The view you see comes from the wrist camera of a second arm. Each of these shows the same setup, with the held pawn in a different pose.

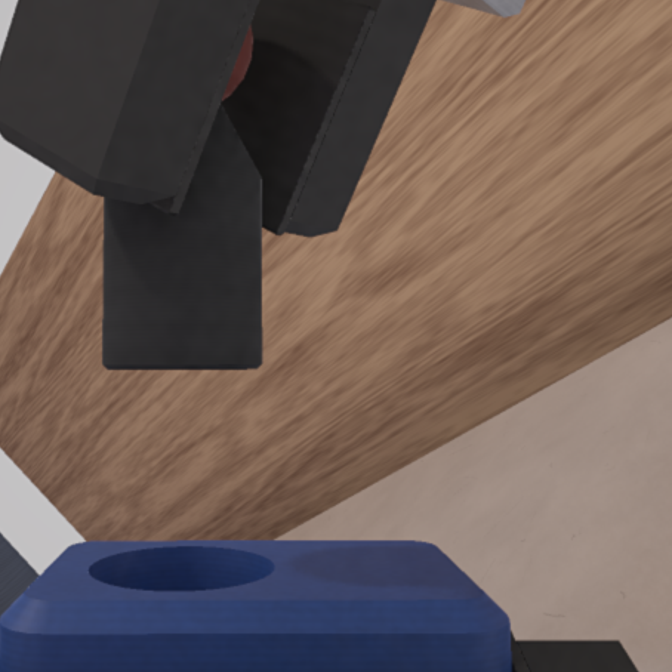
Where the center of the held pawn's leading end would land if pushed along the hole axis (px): (182, 566)
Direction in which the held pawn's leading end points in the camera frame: [0.00, 1.00, -0.07]

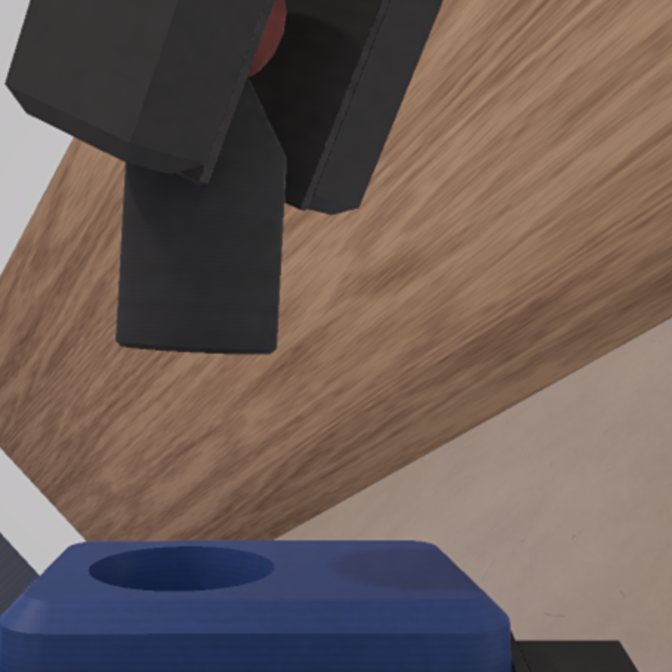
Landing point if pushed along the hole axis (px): (196, 569)
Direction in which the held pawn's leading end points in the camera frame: [-0.05, 1.00, -0.02]
